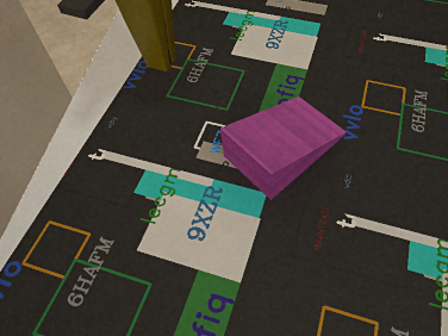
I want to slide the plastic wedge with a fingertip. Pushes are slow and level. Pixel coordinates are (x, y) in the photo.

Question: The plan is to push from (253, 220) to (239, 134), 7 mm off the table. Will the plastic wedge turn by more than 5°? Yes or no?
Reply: Yes
